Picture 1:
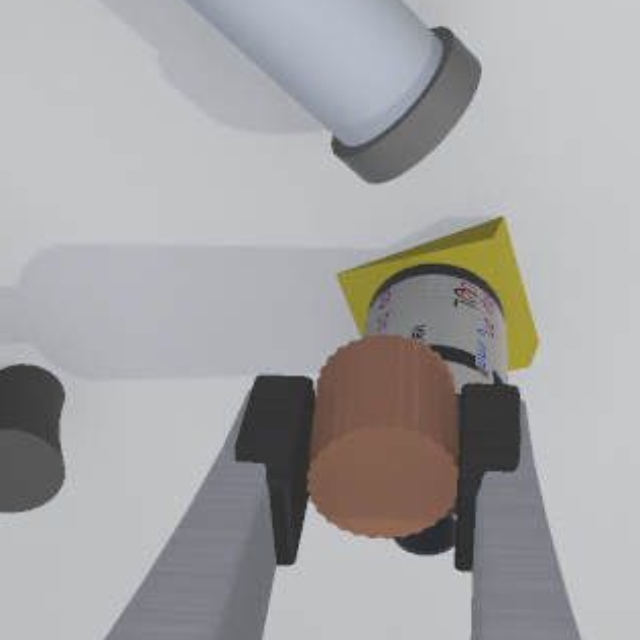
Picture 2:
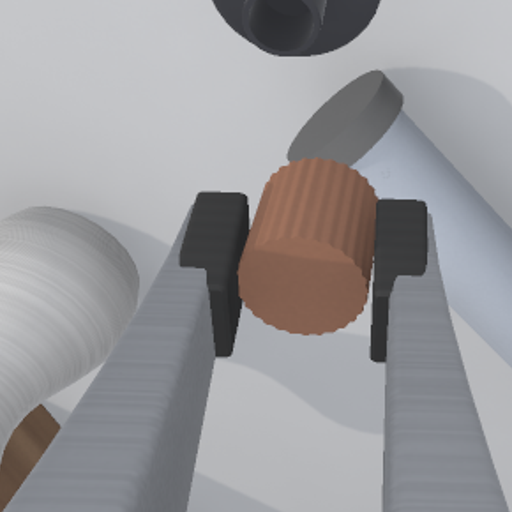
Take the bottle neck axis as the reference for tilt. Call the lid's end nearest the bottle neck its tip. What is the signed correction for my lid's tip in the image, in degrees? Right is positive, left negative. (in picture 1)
3°
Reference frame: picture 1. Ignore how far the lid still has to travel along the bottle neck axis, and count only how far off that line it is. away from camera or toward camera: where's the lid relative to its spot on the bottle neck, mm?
toward camera, 27.2 mm
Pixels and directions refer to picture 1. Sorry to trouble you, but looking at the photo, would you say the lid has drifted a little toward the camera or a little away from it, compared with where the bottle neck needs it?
toward
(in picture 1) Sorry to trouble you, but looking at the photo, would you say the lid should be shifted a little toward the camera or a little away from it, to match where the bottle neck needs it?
away
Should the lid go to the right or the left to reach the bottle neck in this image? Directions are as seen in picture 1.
The right
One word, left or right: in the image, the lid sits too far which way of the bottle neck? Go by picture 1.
left
